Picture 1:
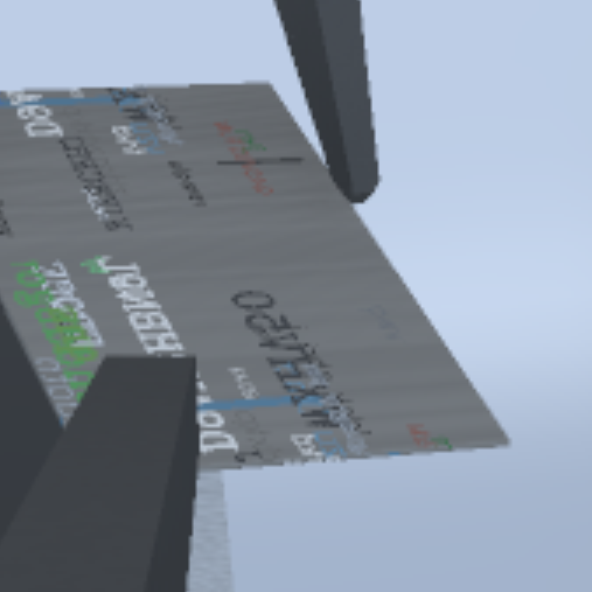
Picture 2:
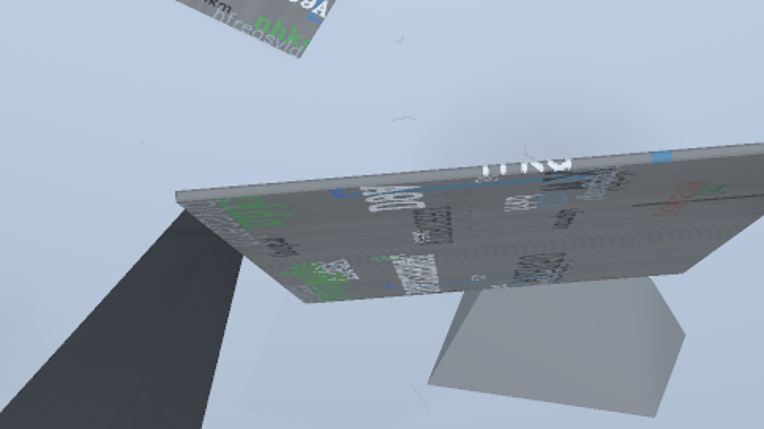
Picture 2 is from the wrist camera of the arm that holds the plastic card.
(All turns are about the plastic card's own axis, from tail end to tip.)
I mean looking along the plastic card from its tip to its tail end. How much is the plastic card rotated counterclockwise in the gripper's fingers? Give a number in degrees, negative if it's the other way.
-5
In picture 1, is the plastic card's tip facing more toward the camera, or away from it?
toward
